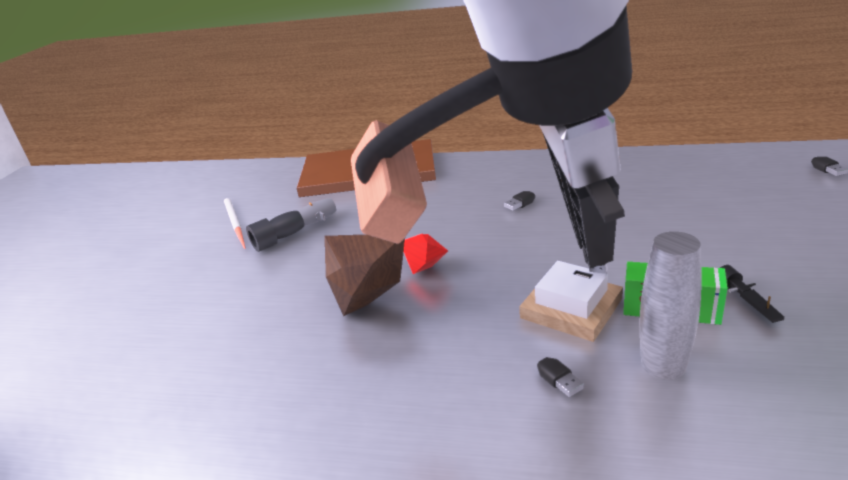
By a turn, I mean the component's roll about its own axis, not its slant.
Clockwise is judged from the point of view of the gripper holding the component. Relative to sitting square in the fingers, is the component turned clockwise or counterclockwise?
clockwise
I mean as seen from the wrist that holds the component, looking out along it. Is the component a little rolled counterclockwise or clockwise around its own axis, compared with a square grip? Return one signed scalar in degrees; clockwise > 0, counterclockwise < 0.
32
